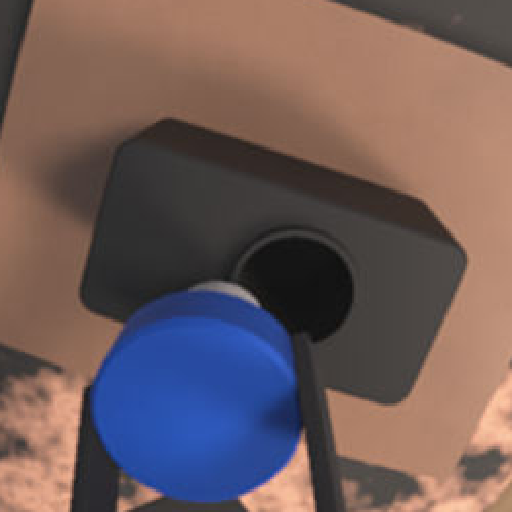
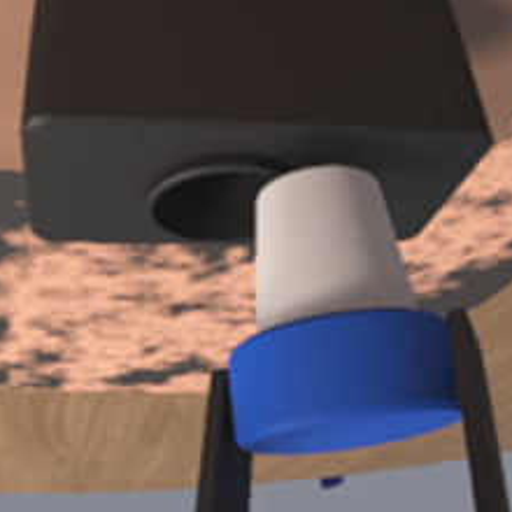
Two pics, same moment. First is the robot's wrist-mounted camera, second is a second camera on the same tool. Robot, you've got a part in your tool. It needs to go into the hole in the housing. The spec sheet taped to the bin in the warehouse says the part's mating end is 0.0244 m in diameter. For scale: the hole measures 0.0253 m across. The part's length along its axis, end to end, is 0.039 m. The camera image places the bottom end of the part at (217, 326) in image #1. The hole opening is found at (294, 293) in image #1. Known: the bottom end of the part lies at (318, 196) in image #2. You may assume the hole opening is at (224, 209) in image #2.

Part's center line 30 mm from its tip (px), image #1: (201, 392)

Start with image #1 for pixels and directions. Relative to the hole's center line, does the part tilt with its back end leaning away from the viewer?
No

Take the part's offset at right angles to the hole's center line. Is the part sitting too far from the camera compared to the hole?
Yes
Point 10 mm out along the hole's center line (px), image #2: (229, 262)

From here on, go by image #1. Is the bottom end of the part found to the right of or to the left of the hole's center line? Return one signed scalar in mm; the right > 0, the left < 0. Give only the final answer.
-15.4

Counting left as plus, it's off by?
15.4 mm
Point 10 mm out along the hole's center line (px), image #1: (295, 311)
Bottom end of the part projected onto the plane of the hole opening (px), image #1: (218, 319)
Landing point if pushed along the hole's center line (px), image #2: (315, 178)
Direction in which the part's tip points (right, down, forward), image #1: [0.11, -0.21, 0.97]
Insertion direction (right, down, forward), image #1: [0.12, -0.24, 0.96]
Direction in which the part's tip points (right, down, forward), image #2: [-0.15, -0.87, 0.47]
